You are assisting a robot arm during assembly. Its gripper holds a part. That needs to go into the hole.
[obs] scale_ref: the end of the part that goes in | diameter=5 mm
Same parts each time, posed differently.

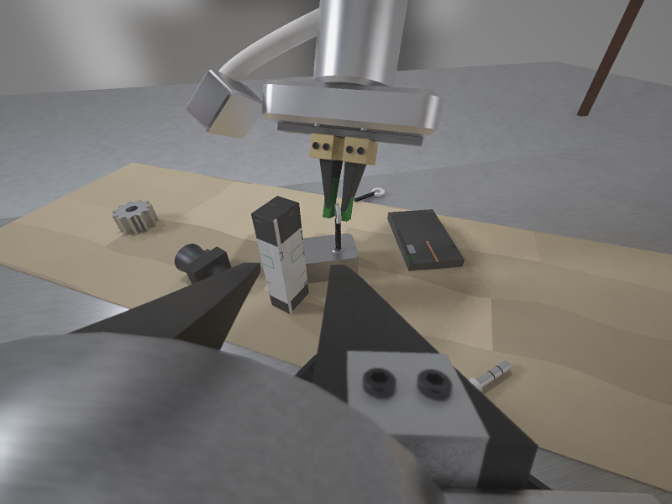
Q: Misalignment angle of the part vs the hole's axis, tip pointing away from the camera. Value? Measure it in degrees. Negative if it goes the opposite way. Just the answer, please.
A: 0.0
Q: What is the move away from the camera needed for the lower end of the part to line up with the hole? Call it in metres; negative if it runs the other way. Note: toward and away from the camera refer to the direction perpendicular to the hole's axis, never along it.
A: 0.0000
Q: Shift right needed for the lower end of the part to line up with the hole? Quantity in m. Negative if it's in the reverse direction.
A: 0.0000
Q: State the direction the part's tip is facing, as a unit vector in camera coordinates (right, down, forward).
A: [0.01, 0.76, 0.65]

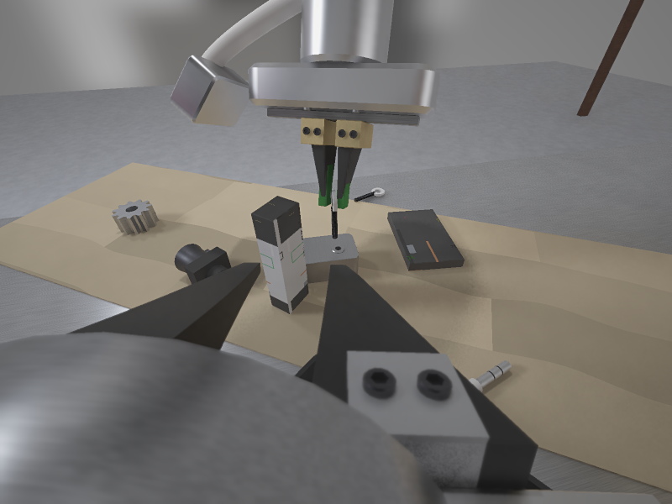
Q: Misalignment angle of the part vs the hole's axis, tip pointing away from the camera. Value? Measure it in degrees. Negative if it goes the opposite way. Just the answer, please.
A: 0.8
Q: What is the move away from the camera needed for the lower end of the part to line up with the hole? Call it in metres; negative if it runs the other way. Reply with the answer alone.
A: 0.0002
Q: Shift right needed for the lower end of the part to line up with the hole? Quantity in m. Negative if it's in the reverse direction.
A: 0.0027
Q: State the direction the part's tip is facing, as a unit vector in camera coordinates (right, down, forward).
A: [0.02, 0.75, 0.66]

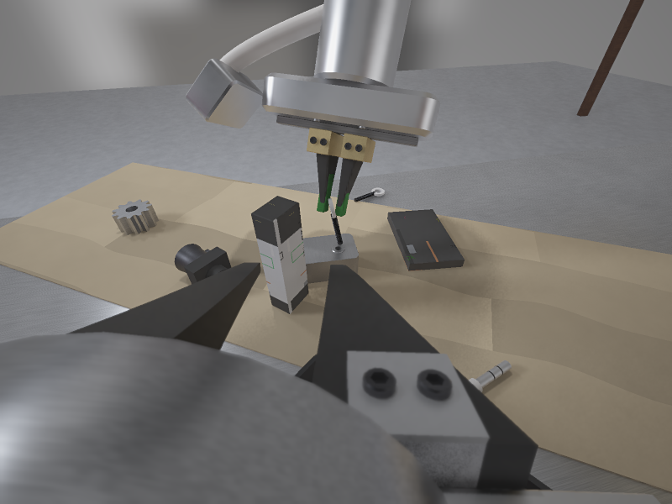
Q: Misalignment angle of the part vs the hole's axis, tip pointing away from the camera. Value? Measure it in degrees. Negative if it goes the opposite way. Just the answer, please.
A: -2.7
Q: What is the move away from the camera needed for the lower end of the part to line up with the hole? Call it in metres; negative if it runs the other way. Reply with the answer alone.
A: -0.0054
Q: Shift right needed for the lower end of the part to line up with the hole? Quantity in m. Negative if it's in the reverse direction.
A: -0.0019
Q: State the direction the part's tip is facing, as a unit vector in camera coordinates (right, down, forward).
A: [0.20, 0.78, 0.60]

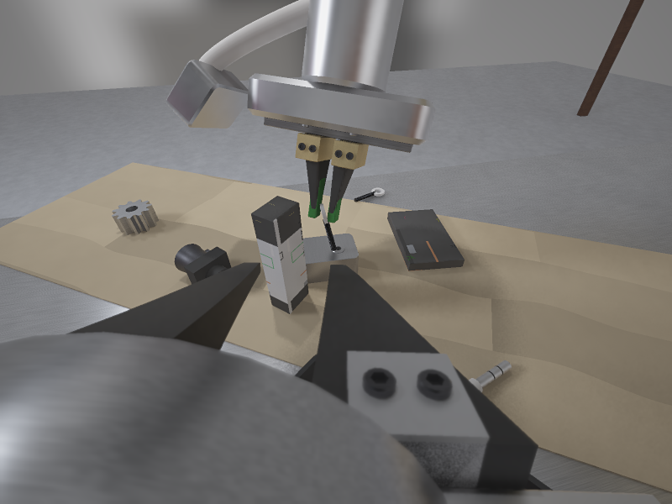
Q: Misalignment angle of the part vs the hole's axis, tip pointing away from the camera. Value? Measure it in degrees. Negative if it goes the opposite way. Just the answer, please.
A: -4.5
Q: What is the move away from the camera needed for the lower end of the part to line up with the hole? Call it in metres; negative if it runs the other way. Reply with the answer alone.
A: 0.0033
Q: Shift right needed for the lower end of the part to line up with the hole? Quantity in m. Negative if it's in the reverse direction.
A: 0.0037
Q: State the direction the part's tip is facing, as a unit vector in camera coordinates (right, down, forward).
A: [0.22, 0.79, 0.57]

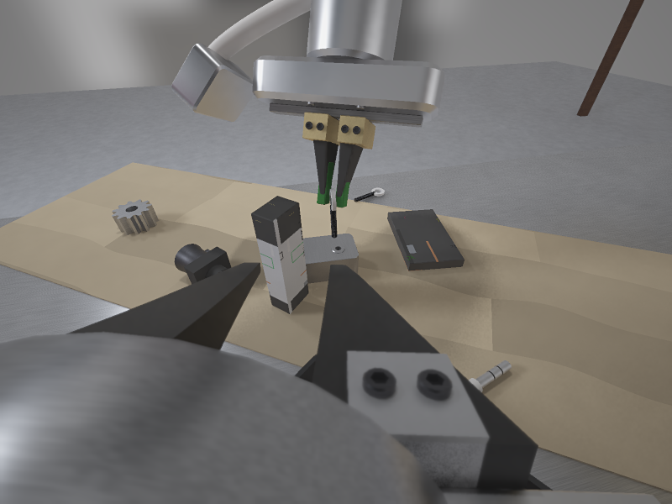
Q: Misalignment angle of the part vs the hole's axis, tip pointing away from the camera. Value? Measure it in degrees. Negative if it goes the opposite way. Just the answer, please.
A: 2.5
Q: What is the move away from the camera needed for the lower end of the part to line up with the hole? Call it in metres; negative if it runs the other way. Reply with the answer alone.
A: 0.0030
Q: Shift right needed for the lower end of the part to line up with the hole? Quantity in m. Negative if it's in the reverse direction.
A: 0.0031
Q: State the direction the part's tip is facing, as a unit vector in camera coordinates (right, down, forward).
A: [0.03, 0.73, 0.68]

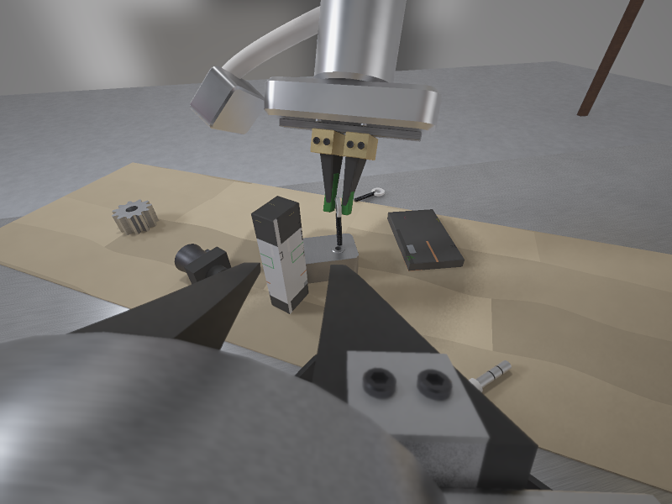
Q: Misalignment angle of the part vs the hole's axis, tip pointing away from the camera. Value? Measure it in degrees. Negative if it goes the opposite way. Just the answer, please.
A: -7.0
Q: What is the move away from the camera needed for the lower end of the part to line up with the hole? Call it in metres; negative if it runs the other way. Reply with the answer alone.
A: -0.0036
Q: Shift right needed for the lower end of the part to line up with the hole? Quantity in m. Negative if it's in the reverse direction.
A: -0.0014
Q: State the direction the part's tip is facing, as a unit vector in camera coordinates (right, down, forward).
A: [0.04, 0.84, 0.55]

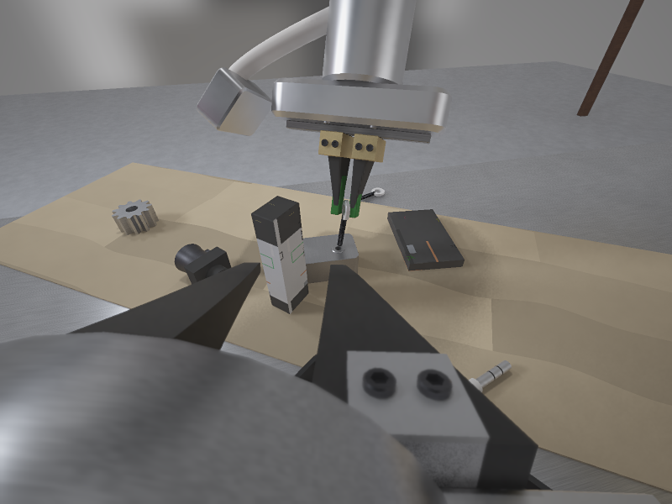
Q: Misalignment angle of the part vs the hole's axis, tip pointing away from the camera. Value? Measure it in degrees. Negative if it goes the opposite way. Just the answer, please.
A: -0.2
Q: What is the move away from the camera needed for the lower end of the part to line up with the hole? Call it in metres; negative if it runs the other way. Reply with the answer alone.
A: -0.0040
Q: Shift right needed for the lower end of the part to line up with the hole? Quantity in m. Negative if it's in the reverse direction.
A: -0.0013
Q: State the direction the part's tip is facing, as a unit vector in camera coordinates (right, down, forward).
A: [-0.13, 0.76, 0.64]

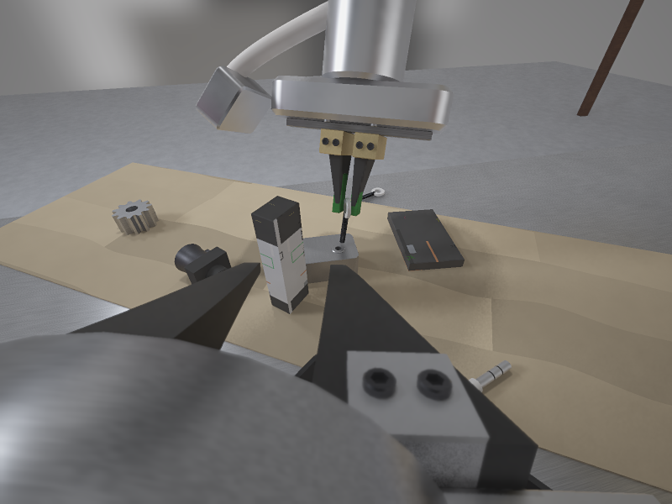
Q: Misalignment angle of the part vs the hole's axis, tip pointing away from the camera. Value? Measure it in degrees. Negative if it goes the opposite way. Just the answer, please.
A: 2.3
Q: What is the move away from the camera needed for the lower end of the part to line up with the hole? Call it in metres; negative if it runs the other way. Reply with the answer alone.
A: -0.0068
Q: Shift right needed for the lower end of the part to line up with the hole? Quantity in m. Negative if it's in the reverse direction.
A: -0.0035
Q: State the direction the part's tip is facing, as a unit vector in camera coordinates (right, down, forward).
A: [-0.10, 0.73, 0.67]
